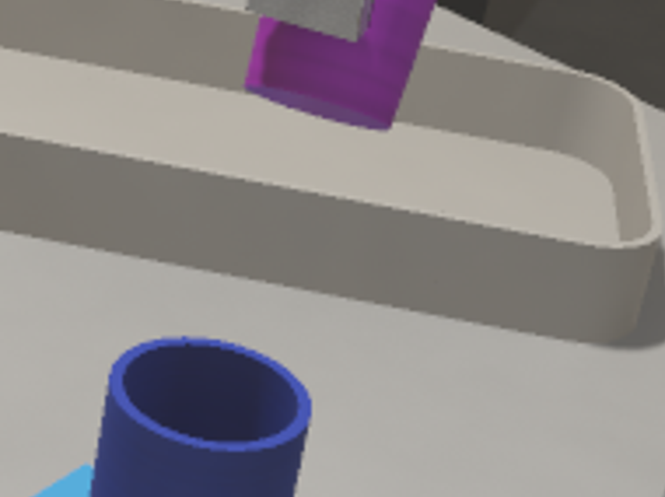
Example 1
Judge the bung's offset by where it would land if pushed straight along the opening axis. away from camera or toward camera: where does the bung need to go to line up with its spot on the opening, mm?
toward camera, 36.0 mm
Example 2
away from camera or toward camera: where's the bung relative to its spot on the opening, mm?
away from camera, 36.0 mm
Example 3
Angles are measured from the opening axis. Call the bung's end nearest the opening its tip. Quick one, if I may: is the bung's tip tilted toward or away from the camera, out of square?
Toward
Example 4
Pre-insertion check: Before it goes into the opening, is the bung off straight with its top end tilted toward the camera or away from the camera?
Its top end is tilted 31° away from the camera.
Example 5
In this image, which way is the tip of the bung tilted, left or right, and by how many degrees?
Left, 6 degrees
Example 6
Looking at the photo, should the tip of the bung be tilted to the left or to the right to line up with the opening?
To the right.
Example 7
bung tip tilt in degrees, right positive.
-6
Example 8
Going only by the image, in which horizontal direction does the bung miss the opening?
Rightward
